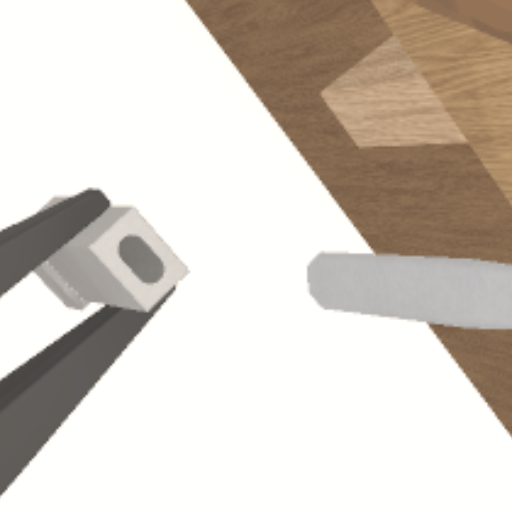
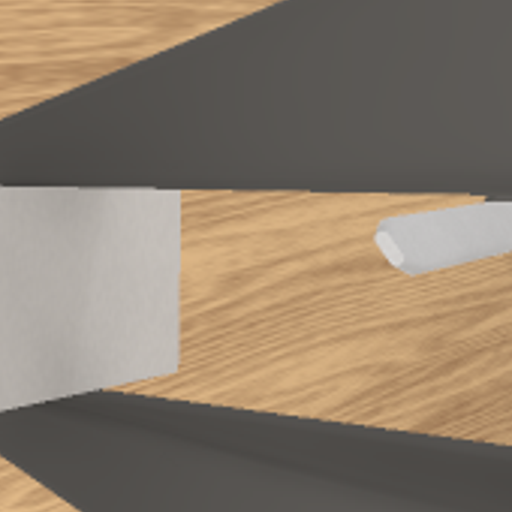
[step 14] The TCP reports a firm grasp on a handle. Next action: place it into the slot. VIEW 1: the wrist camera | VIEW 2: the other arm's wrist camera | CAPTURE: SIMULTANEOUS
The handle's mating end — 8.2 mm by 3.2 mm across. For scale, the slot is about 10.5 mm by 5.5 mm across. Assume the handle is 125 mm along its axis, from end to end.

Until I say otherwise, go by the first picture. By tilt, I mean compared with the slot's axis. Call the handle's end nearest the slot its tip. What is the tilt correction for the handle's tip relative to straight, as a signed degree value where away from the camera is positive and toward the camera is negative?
-3°

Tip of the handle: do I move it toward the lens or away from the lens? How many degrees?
Toward the lens, 3°

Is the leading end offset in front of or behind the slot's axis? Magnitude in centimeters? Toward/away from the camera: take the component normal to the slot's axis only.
0.1 cm in front

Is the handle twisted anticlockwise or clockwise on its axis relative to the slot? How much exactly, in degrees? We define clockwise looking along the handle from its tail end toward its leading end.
37° clockwise

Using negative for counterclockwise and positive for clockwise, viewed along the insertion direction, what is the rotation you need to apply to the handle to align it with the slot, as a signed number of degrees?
-37°
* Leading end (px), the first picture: (313, 279)
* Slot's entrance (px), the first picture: (141, 259)
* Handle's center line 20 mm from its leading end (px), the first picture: (379, 285)
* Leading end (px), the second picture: (389, 248)
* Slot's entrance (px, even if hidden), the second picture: (123, 276)
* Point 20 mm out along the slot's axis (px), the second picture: (217, 266)
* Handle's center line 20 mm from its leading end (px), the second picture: (443, 237)
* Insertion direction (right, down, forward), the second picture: [-0.59, 0.05, -0.80]
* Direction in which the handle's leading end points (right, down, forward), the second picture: [-0.62, 0.09, -0.78]
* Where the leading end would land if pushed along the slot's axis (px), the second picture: (131, 276)
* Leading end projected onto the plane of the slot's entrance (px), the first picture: (138, 262)

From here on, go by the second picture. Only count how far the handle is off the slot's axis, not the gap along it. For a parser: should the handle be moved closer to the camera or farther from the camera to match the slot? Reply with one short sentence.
It should be moved farther from the camera.

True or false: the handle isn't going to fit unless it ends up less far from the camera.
False
